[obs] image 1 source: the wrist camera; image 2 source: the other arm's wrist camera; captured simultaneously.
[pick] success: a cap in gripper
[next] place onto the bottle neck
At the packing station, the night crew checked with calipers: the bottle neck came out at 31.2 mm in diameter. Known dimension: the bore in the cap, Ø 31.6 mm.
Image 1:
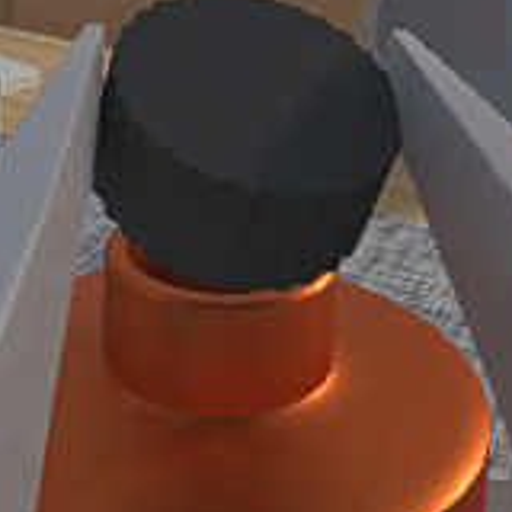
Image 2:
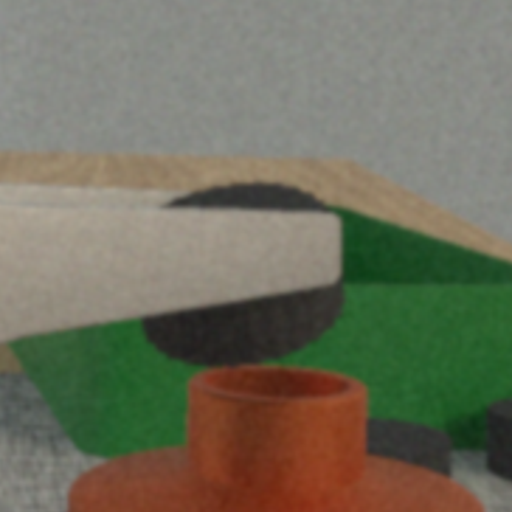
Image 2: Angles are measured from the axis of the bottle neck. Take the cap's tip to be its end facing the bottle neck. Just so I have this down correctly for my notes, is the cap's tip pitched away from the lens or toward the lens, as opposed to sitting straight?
Away

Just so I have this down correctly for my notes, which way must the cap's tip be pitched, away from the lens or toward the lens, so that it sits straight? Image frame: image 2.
Toward

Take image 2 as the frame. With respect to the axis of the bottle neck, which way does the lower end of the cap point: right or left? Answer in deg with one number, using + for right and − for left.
10

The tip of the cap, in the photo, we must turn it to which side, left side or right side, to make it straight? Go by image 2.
left

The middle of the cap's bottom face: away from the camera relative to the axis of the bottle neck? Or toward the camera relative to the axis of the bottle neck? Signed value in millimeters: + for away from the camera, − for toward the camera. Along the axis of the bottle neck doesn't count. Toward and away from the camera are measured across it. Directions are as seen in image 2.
-4.9
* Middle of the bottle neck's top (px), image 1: (221, 246)
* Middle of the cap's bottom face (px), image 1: (228, 176)
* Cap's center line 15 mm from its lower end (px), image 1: (259, 86)
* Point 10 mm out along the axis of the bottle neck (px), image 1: (223, 175)
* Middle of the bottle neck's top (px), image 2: (277, 382)
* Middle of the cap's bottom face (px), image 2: (242, 309)
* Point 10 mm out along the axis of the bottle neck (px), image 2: (278, 325)
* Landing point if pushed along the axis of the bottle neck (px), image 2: (241, 386)
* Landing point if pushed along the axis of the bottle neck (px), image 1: (225, 275)

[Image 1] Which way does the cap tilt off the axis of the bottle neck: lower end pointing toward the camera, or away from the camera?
Away

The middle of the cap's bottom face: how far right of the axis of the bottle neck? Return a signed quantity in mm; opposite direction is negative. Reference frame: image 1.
0.6
